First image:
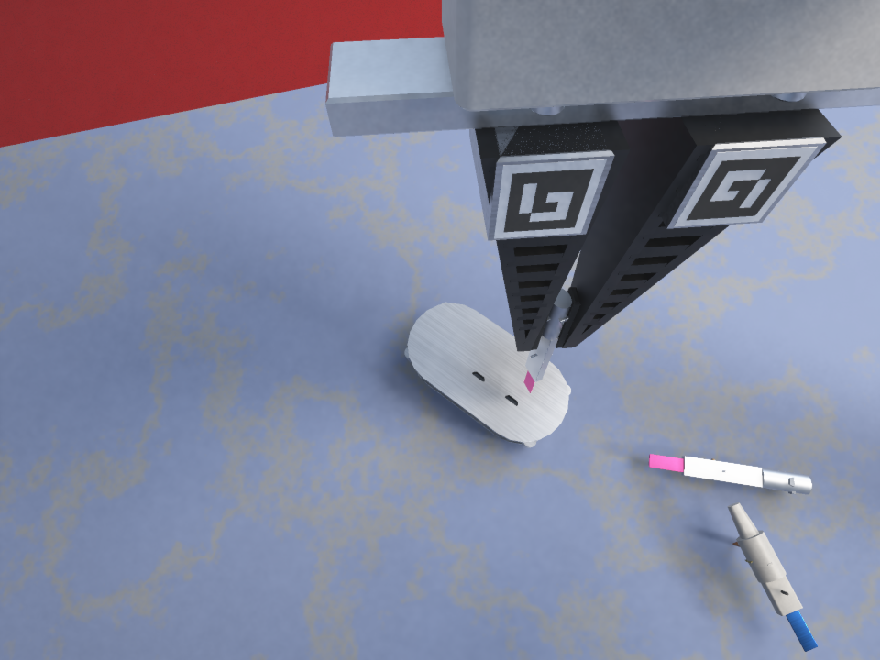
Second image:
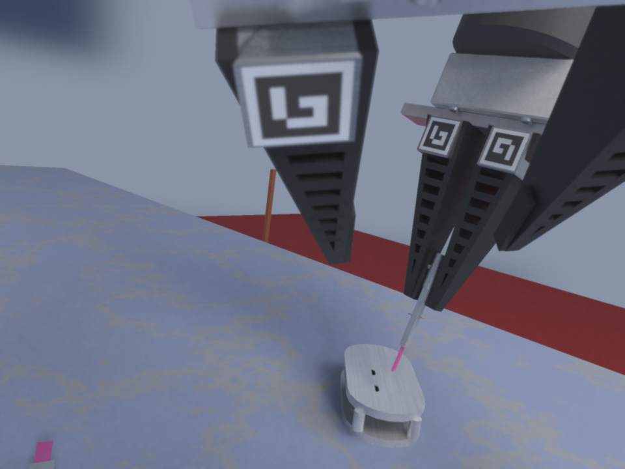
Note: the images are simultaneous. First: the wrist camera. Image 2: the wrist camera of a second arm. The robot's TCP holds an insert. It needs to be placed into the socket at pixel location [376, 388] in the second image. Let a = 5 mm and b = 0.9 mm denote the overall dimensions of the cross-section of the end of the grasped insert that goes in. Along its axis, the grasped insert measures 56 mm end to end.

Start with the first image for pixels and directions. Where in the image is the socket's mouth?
(512,399)
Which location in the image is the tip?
(528,387)
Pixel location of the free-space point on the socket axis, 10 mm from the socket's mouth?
(514,396)
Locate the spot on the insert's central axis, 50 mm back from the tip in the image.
(555,311)
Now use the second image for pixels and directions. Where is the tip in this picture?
(393,370)
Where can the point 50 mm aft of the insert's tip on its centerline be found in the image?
(436,268)
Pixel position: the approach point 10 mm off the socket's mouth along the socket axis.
(380,368)
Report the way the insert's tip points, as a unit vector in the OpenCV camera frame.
[-0.37, 0.93, 0.08]
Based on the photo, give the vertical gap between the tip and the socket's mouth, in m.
0.0109 m
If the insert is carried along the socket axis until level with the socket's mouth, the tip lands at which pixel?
(389,392)
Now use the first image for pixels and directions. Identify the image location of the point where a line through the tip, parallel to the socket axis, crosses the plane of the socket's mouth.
(524,392)
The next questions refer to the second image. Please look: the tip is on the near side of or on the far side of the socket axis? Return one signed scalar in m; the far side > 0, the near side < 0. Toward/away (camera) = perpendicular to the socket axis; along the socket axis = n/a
-0.0011
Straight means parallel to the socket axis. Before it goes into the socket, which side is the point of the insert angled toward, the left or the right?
It's angled toward the left.
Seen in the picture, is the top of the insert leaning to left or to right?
right
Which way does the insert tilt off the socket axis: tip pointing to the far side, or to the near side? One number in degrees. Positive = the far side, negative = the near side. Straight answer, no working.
-9
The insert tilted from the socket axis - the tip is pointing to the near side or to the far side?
Near side
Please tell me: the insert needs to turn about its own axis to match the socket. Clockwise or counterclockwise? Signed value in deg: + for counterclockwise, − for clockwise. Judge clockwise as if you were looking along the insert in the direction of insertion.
29
